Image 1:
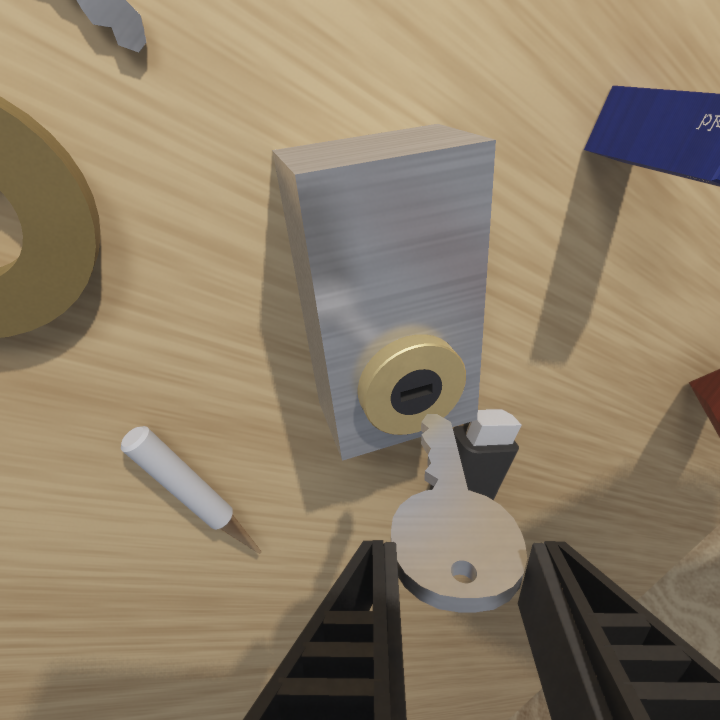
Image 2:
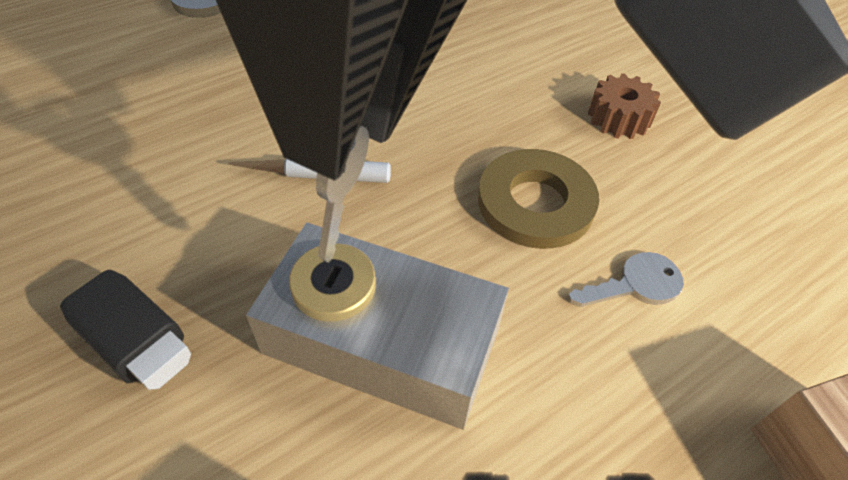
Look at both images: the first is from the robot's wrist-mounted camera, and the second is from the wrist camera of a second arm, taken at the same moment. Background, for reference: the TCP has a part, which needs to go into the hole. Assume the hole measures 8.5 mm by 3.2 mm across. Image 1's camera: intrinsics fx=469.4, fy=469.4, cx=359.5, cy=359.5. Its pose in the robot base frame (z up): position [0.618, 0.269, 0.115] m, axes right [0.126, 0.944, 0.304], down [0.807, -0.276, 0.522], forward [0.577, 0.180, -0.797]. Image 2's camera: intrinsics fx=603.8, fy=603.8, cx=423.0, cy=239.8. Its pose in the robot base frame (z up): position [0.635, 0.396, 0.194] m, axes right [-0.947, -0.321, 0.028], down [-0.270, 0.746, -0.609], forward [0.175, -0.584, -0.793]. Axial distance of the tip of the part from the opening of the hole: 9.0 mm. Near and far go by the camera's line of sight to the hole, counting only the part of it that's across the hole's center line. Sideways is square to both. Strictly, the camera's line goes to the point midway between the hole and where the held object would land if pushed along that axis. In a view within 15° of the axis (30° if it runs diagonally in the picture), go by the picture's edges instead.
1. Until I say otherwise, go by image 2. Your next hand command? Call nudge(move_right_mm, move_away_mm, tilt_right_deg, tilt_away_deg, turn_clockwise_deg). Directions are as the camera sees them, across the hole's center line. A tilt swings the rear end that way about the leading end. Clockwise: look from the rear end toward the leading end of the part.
nudge(0.8, -0.7, -15, -12, -5)
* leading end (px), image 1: (431, 418)
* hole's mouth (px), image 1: (416, 392)
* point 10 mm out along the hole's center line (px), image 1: (434, 417)
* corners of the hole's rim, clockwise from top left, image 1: (400, 392), (432, 383), (432, 393), (400, 402)
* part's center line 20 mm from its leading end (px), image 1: (443, 479)
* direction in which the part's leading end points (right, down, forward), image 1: [0.02, -0.49, 0.87]
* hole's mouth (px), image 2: (332, 276)
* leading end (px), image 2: (326, 259)
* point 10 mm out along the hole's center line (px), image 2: (329, 258)
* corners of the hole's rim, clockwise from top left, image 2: (333, 265), (342, 268), (330, 288), (321, 285)
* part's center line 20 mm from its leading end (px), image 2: (335, 207)
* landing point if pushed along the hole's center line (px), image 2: (329, 275)
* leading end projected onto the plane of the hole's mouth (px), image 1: (416, 396)
